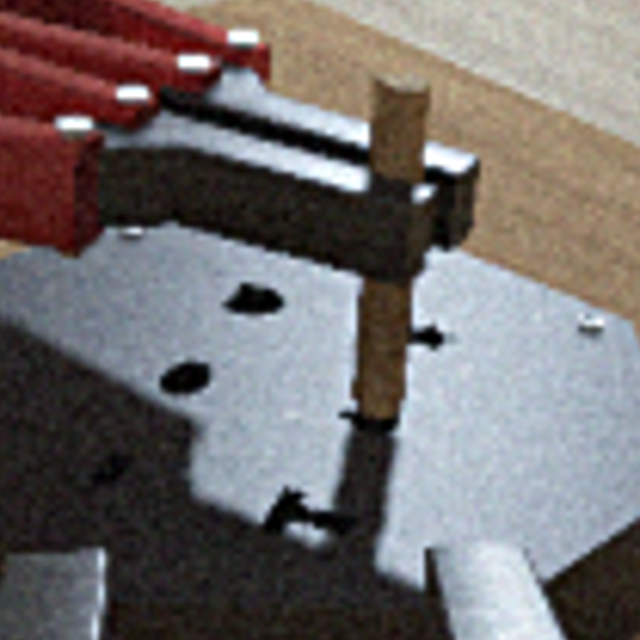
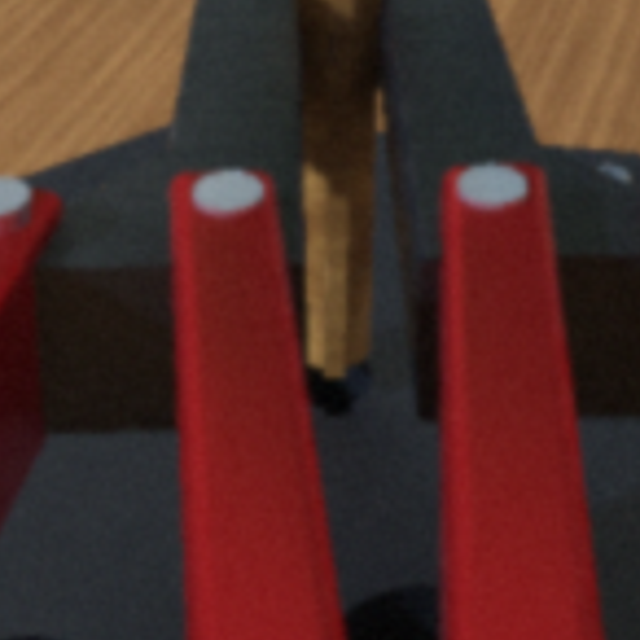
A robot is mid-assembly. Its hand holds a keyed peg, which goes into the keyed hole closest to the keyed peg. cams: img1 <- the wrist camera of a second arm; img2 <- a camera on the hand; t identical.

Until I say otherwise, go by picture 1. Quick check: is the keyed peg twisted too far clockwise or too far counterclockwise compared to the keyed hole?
clockwise
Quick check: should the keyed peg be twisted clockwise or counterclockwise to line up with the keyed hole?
counterclockwise
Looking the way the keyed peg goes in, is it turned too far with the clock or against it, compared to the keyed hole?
With it
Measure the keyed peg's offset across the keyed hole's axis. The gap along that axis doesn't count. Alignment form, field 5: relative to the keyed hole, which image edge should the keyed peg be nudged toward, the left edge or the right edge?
Left edge
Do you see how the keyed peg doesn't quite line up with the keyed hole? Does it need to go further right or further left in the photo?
It needs to go further left.
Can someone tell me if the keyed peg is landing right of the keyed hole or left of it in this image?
It's landing right of it.
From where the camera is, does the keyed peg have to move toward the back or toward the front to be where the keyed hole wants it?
back
